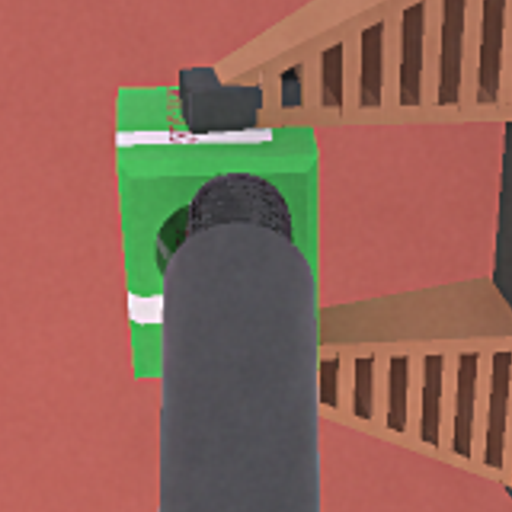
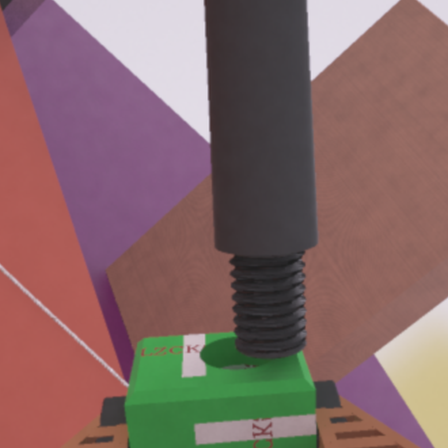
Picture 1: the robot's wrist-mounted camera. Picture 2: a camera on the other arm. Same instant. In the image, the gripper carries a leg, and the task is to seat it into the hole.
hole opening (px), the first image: (211, 251)
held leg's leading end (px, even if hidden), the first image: (239, 218)
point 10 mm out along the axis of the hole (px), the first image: (214, 282)
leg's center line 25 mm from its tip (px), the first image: (239, 300)
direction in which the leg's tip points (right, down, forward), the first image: [-0.08, -0.62, 0.78]
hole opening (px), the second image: (238, 352)
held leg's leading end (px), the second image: (271, 346)
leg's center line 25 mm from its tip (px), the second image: (265, 231)
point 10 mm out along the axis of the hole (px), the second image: (236, 310)
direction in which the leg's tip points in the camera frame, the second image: [0.03, 0.94, 0.34]
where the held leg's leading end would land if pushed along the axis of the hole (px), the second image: (271, 358)
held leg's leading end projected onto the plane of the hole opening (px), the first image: (237, 210)
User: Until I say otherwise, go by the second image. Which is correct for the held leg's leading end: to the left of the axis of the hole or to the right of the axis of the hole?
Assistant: right
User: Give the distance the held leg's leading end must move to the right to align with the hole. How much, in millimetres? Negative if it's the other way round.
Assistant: -7.1
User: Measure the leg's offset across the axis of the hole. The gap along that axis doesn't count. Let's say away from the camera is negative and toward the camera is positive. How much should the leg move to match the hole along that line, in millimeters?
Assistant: -3.9 mm
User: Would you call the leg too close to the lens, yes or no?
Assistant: Yes
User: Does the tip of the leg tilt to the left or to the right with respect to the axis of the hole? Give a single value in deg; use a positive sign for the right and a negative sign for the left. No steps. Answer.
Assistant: 1
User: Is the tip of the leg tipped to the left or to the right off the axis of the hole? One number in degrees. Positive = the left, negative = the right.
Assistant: -1
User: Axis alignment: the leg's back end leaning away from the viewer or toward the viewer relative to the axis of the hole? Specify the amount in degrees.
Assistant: away, 3°
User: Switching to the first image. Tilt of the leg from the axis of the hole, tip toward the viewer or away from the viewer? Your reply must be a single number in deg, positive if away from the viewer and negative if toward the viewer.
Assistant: 0
